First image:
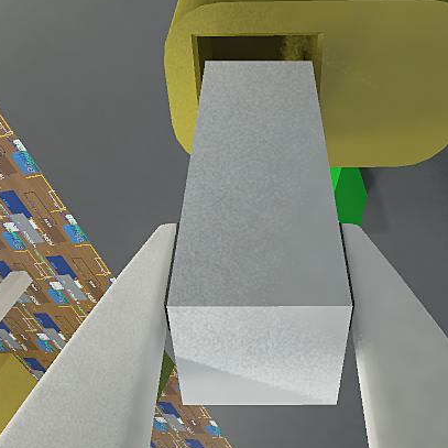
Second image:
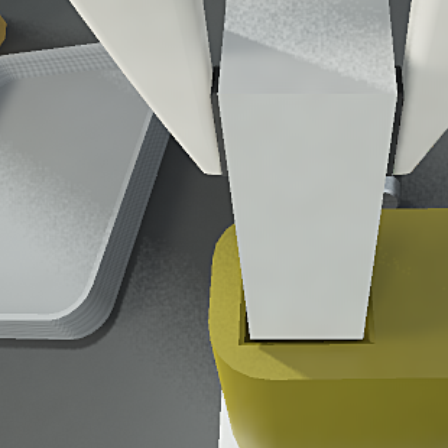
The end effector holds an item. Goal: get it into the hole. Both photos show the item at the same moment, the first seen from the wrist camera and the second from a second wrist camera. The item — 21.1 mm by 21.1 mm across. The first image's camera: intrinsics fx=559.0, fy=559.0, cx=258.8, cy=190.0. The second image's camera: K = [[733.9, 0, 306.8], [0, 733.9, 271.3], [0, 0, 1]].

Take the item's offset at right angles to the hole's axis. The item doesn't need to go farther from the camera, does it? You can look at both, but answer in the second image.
Yes, it does.

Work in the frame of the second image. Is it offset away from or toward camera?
Toward

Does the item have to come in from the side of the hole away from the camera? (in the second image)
No
